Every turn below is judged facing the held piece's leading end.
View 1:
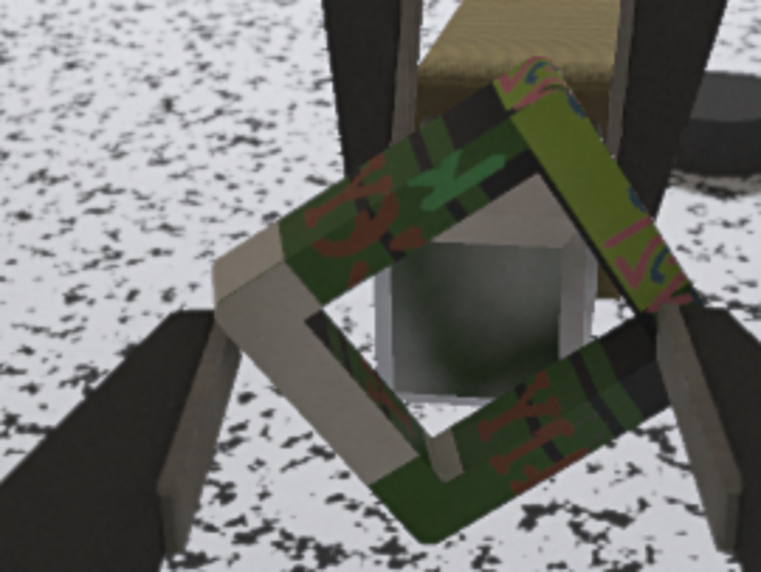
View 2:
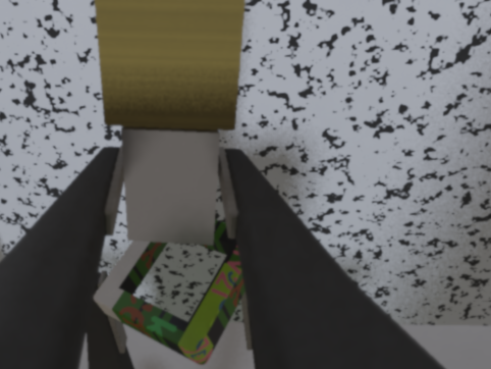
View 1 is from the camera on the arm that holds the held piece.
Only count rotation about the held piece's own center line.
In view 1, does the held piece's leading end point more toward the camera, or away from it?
Away
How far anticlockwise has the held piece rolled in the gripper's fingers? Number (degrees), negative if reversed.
-31
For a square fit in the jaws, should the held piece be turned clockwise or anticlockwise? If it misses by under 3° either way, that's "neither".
Anticlockwise
